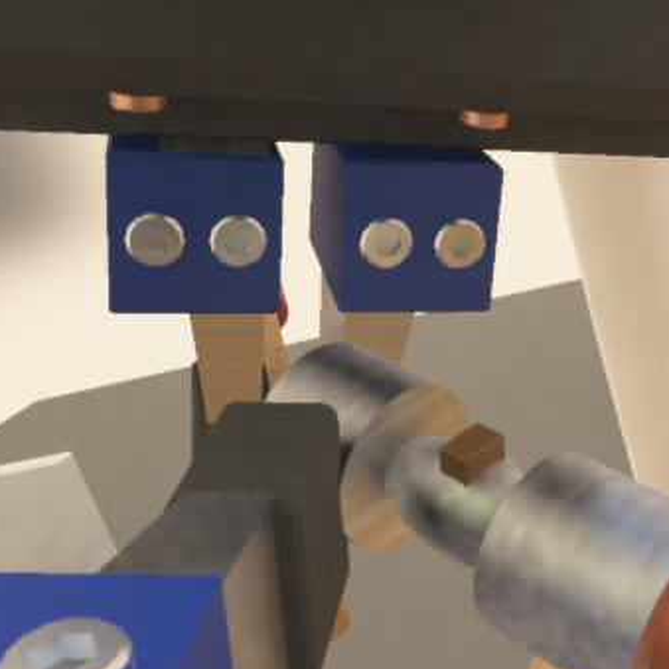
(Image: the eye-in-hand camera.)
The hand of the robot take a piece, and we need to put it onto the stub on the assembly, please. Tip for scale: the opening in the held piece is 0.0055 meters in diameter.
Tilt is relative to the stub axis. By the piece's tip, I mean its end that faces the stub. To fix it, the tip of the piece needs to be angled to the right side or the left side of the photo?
It needs to be angled to the right side.

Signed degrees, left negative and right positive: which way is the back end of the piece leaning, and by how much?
+32.5°

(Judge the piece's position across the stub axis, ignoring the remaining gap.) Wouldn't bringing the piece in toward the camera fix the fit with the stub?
No

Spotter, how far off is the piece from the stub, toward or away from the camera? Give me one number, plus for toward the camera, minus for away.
+29.3 mm

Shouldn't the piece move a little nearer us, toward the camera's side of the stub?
No
